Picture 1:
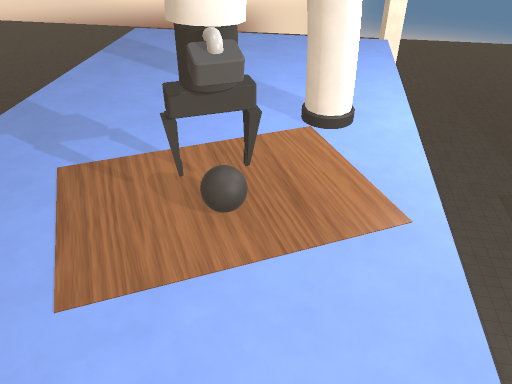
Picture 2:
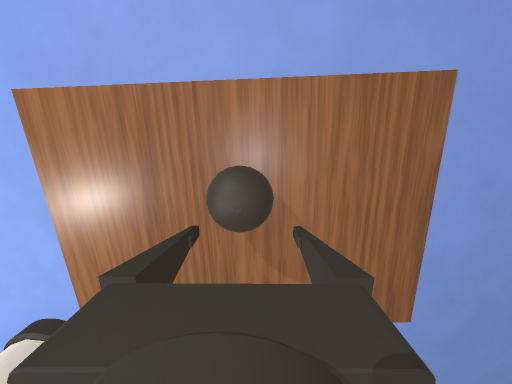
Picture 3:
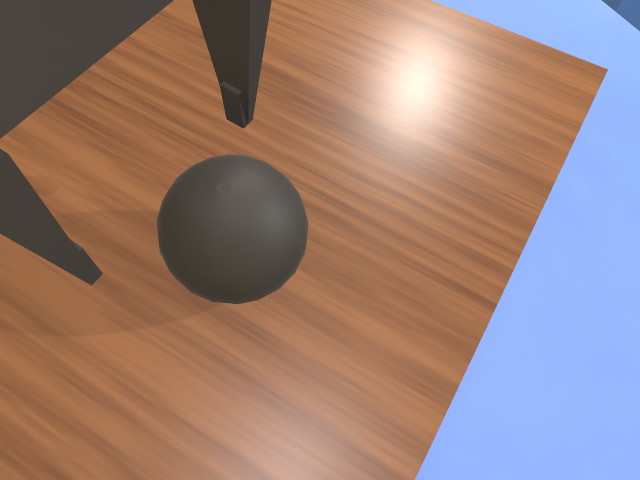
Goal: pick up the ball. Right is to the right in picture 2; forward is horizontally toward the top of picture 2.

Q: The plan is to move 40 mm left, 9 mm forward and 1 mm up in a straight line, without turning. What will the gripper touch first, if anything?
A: The ball
